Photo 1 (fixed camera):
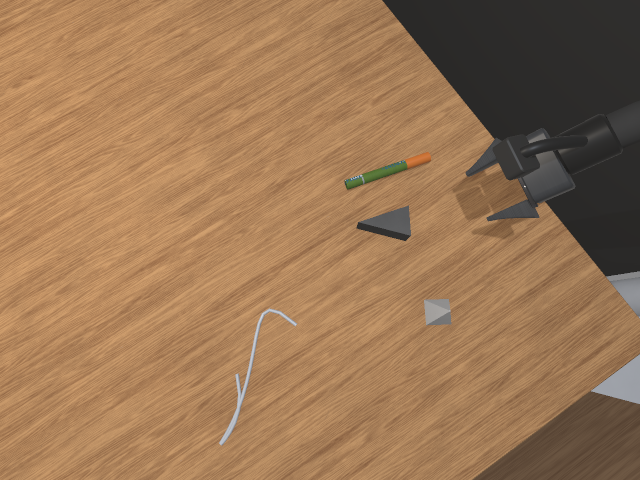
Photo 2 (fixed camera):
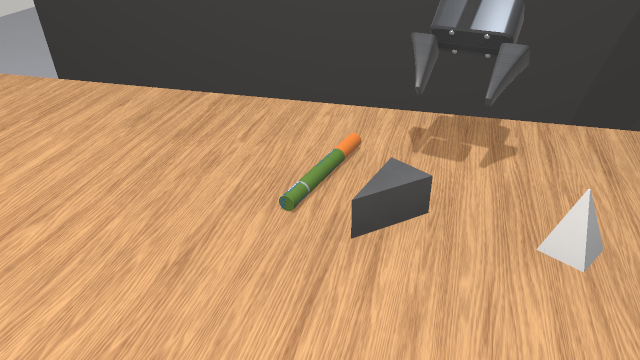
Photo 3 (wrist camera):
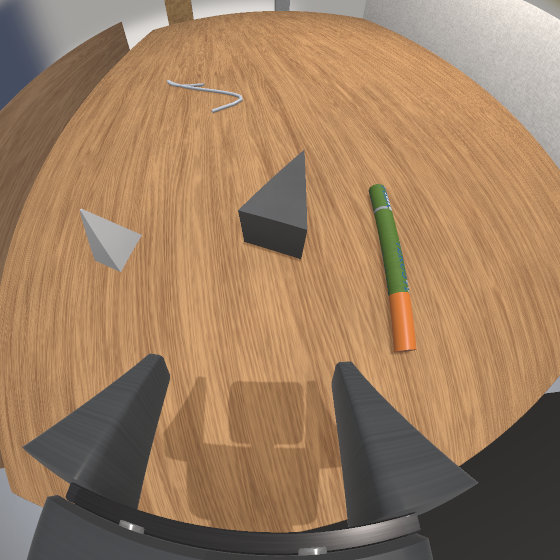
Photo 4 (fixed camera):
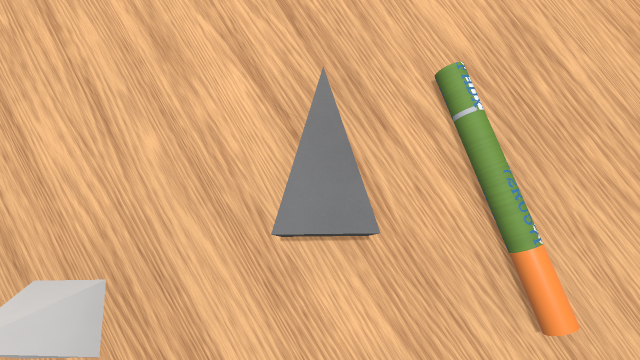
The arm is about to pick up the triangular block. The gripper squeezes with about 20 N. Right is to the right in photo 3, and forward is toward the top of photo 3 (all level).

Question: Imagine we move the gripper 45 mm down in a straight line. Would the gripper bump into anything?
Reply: No.
